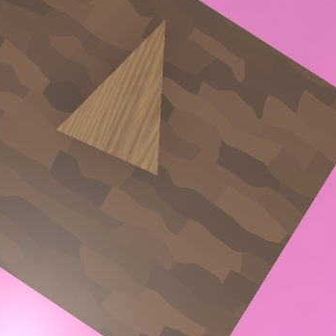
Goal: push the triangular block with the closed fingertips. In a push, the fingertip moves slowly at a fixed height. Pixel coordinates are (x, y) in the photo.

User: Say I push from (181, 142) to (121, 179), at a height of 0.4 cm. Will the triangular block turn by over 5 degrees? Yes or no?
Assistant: Yes

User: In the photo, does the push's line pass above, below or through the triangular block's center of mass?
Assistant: Below it

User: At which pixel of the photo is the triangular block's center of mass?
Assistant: (125, 107)

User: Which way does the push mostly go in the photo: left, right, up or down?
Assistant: left
